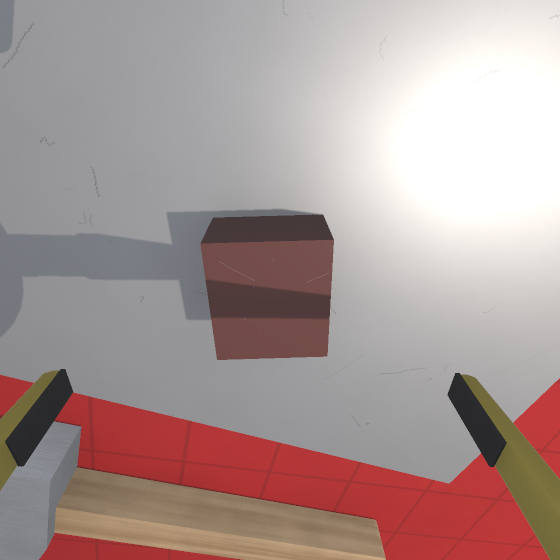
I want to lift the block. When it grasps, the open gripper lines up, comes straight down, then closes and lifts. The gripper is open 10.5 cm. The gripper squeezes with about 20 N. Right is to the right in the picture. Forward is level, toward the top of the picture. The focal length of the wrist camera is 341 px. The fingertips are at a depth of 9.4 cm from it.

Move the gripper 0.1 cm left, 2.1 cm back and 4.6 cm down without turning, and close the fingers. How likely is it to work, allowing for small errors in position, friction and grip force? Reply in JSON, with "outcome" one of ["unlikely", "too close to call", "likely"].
{"outcome": "likely"}

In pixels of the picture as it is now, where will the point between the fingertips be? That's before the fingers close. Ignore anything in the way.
[265, 337]

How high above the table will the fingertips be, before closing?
1.6 cm
